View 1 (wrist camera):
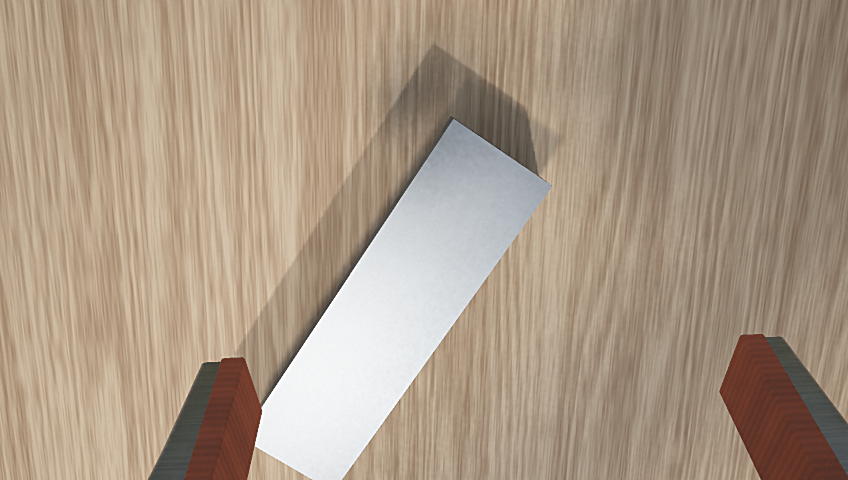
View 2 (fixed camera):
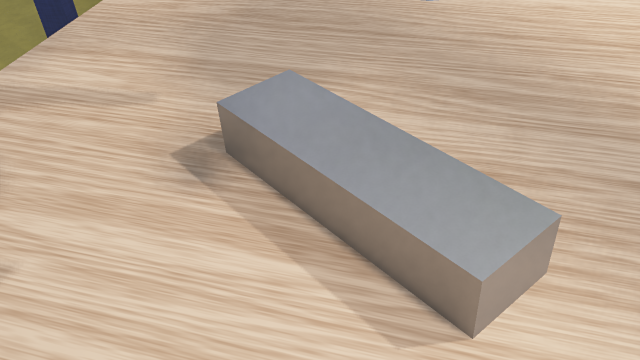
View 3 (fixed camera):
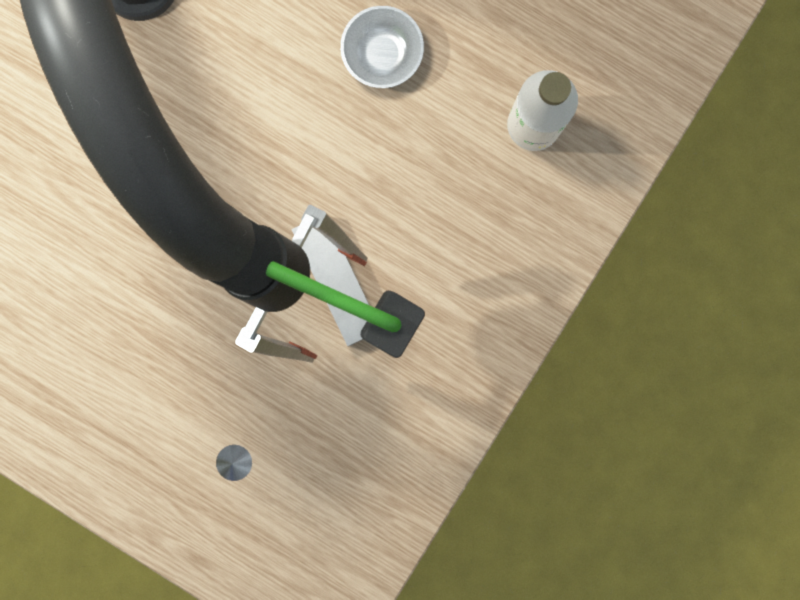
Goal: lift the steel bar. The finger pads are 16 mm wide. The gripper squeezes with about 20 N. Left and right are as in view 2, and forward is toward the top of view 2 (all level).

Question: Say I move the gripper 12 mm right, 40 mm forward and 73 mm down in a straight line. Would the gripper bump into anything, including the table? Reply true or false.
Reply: false
